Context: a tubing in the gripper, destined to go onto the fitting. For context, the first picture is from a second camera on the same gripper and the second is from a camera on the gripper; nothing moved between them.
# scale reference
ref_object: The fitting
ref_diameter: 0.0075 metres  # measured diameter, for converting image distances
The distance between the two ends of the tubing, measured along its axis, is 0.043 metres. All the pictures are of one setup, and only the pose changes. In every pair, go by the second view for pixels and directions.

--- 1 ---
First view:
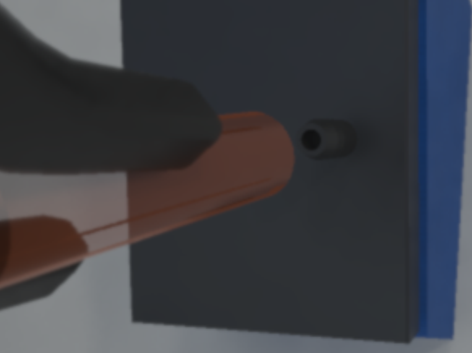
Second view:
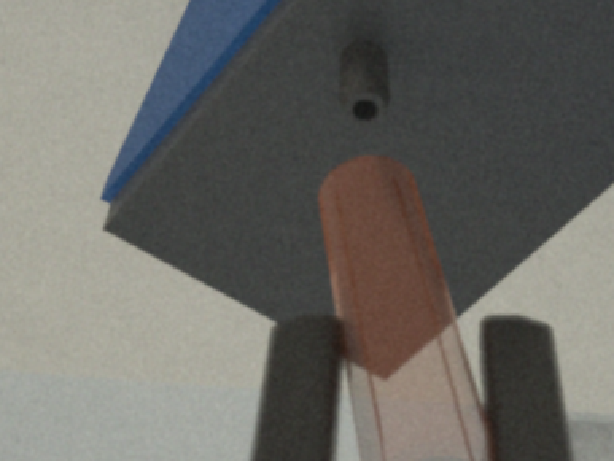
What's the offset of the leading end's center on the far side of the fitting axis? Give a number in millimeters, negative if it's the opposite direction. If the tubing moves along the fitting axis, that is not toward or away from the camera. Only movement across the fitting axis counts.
-2.2
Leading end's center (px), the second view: (367, 194)
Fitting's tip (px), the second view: (365, 110)
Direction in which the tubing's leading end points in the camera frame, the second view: [-0.17, -0.55, 0.81]

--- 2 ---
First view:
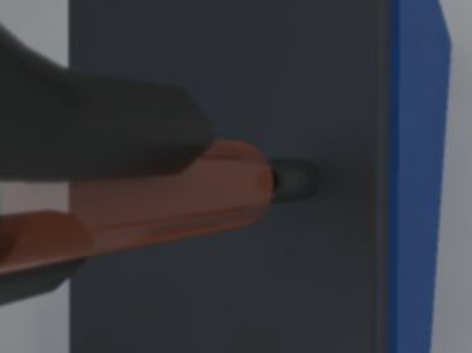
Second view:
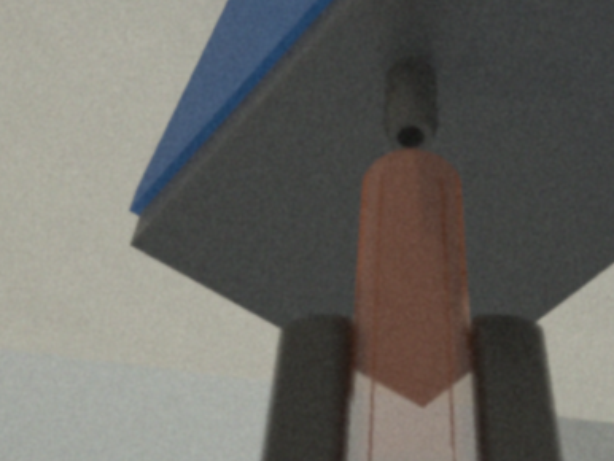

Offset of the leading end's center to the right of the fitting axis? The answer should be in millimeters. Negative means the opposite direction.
0.1

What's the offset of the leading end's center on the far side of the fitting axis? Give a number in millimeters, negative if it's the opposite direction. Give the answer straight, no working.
0.1
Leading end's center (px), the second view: (411, 187)
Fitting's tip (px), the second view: (410, 137)
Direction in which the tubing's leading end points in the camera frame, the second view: [0.00, -0.59, 0.81]
